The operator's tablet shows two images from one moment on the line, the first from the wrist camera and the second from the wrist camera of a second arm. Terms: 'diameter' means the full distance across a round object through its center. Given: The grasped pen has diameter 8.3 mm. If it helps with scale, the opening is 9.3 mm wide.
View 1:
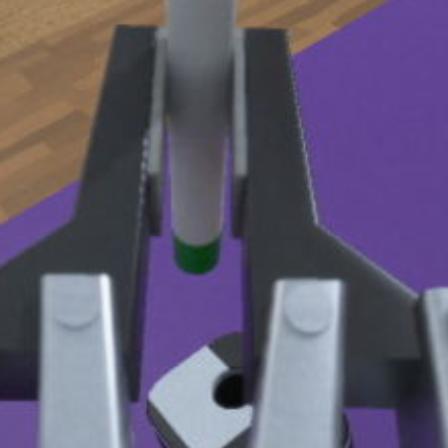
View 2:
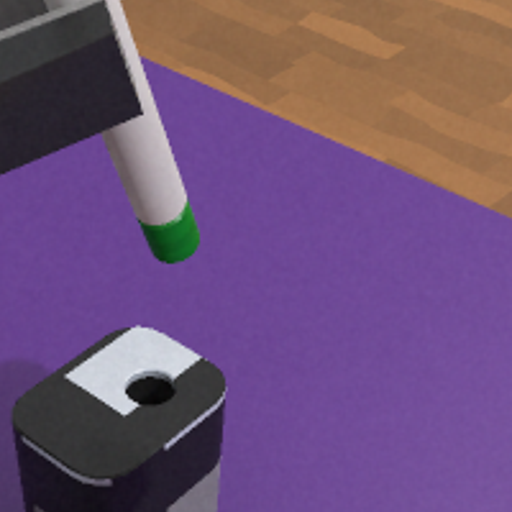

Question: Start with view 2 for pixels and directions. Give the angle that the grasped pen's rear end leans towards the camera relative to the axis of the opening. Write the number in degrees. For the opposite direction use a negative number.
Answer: 18

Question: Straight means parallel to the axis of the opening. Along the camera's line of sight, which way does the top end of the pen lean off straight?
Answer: Toward the camera

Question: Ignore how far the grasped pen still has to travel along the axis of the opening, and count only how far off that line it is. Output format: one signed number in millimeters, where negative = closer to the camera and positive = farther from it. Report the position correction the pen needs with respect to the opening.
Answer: -1.1

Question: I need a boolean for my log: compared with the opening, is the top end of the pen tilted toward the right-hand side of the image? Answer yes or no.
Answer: no
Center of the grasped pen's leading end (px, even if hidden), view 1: (196, 256)
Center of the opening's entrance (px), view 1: (234, 387)
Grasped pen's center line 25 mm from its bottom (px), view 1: (197, 174)
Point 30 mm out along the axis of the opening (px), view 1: (197, 276)
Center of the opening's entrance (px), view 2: (150, 386)
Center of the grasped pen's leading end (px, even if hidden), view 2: (176, 245)
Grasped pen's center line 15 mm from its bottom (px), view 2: (153, 185)
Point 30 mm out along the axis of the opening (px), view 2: (149, 251)
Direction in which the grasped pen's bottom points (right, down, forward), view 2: [0.26, 0.37, 0.89]
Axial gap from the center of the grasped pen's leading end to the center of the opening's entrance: 30.4 mm
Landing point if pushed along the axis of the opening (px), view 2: (173, 382)
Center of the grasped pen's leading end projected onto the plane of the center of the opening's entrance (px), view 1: (233, 368)

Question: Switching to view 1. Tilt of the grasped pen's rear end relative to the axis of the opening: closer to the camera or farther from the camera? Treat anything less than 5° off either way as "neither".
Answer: Closer
